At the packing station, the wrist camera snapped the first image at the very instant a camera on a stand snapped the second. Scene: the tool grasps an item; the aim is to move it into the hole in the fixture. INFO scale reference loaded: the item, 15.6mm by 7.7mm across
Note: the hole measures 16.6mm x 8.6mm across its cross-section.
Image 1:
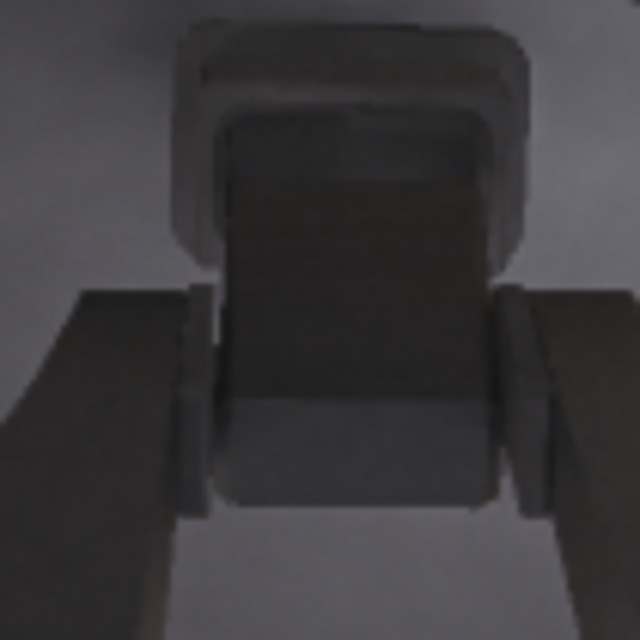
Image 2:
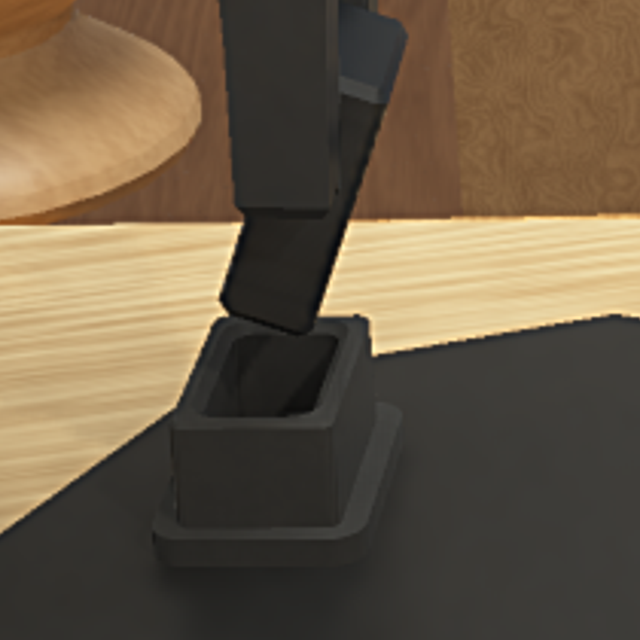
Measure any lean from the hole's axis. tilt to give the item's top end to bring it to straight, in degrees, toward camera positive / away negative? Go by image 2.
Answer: -5°
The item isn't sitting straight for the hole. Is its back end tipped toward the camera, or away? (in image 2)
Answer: Toward
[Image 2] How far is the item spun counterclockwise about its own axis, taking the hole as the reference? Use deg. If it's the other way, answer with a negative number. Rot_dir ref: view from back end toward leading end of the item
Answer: 2
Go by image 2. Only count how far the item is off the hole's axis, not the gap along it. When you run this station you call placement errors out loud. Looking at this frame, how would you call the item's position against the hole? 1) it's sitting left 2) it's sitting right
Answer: 2
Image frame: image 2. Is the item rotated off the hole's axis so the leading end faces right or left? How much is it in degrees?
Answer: 21 deg left
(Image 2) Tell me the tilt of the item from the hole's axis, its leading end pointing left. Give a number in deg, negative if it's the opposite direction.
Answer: 21
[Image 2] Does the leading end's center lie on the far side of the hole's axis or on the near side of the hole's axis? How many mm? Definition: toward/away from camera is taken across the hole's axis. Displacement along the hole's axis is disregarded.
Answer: 0 mm
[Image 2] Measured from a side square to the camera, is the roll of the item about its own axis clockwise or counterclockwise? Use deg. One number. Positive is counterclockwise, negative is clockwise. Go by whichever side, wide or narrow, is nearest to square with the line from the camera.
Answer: 0
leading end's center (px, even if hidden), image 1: (355, 221)
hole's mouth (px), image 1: (353, 180)
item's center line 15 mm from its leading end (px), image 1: (357, 382)
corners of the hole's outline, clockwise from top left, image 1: (228, 112), (482, 120), (477, 247), (225, 240)
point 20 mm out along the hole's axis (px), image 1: (363, 271)
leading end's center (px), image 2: (274, 287)
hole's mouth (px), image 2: (271, 367)
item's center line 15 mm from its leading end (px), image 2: (329, 119)
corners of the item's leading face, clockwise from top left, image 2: (251, 238), (322, 261), (299, 337), (225, 313)
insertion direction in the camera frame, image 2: [0.05, 0.94, 0.35]
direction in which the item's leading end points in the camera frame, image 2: [-0.31, 0.88, 0.37]
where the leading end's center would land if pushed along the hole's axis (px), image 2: (281, 367)
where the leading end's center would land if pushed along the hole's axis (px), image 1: (352, 192)
